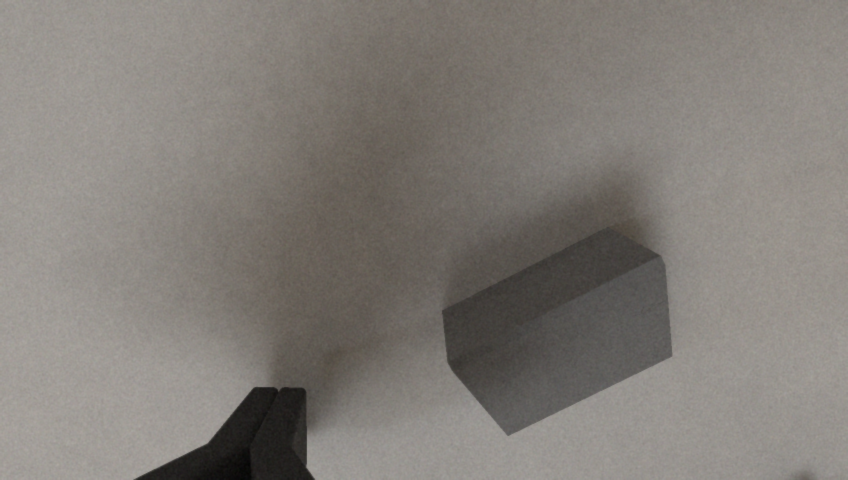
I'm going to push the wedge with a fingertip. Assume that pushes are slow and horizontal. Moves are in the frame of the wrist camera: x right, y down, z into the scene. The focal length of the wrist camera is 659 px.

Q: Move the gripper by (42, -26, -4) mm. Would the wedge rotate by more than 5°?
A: Yes.

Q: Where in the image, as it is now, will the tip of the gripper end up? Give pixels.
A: (459, 320)
